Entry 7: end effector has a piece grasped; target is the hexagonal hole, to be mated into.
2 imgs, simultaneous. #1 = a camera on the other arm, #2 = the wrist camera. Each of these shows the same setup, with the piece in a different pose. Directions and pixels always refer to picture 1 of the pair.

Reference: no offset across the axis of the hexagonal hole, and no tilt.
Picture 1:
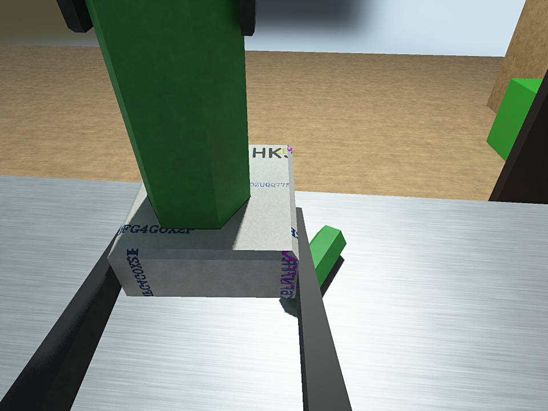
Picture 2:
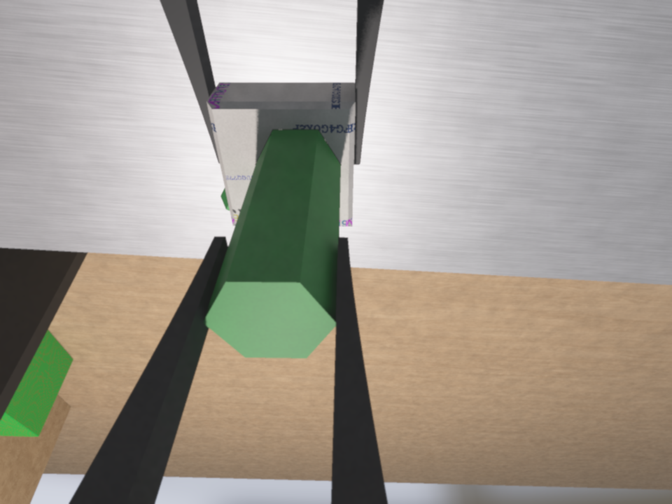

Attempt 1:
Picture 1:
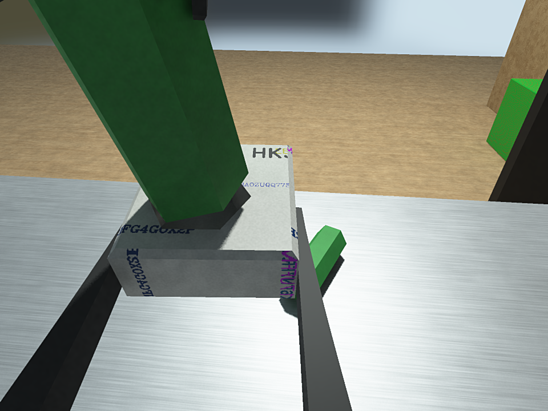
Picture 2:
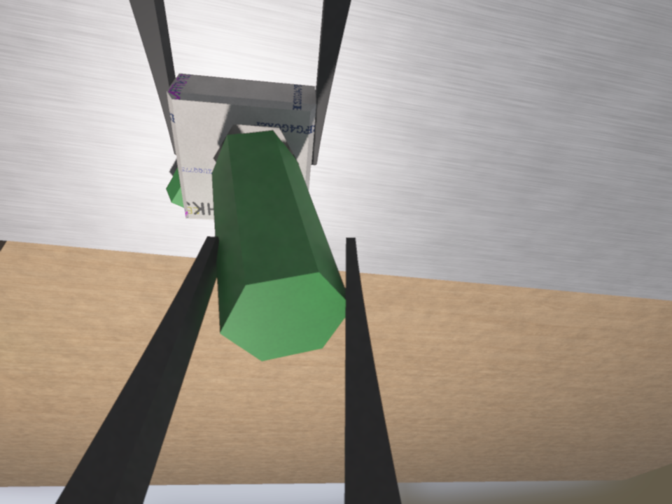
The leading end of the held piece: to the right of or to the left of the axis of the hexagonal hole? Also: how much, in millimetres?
0.0 mm
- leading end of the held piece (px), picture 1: (196, 183)
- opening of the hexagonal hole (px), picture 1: (199, 195)

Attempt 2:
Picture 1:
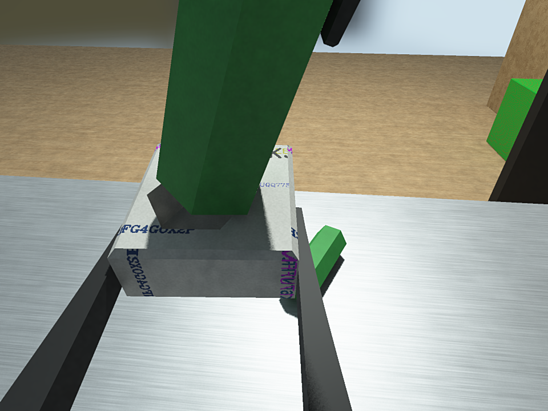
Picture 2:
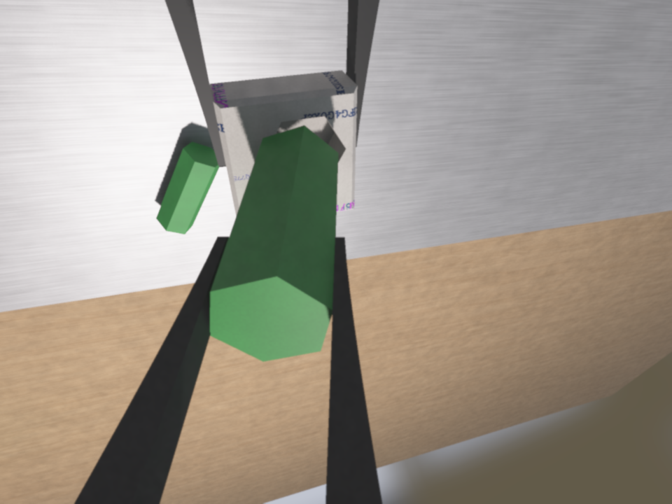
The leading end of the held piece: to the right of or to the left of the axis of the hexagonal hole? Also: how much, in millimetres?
right, 4.7 mm
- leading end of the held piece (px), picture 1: (211, 181)
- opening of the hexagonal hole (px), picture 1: (199, 195)

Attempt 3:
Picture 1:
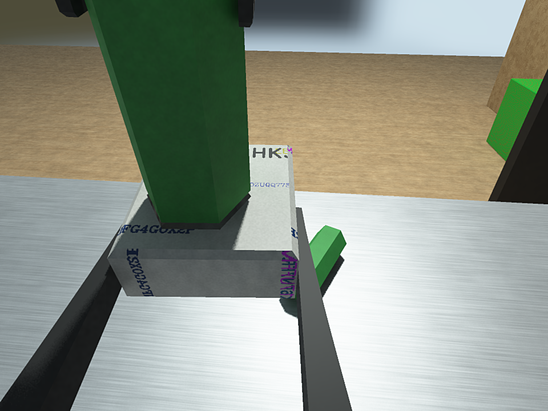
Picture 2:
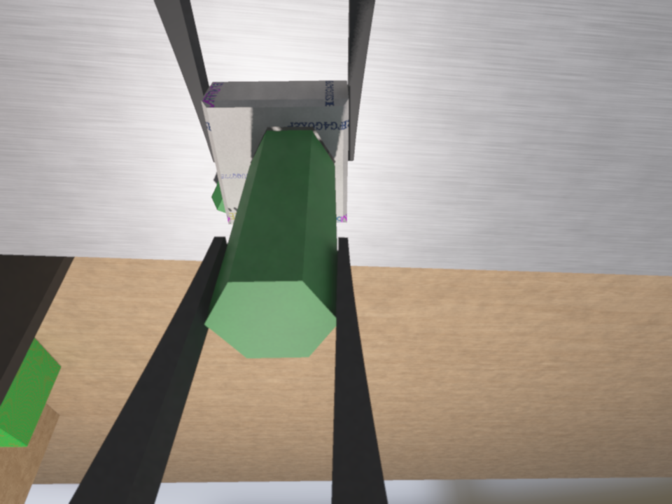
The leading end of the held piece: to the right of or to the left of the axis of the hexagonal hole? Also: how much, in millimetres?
right, 0.1 mm
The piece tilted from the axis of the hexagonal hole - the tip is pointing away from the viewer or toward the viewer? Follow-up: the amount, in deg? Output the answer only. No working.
0 degrees
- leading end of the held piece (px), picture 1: (198, 189)
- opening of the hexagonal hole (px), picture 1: (199, 195)

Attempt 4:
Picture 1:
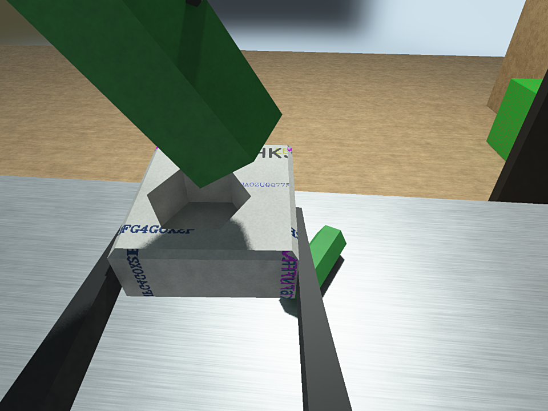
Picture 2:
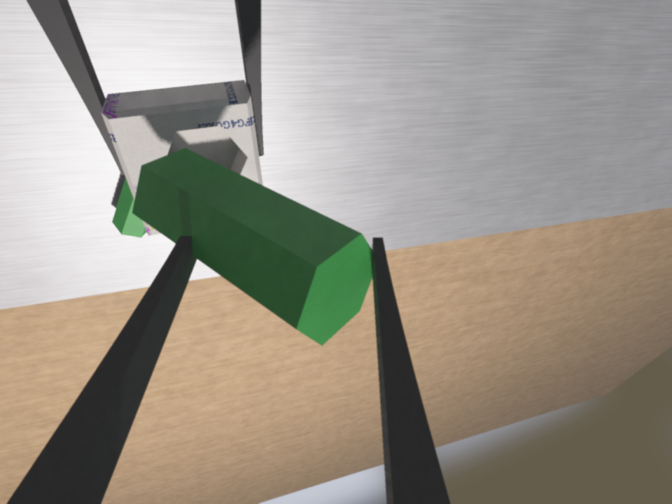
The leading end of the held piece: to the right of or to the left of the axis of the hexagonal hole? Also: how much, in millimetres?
right, 11.8 mm
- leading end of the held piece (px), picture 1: (231, 142)
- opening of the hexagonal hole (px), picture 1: (199, 195)
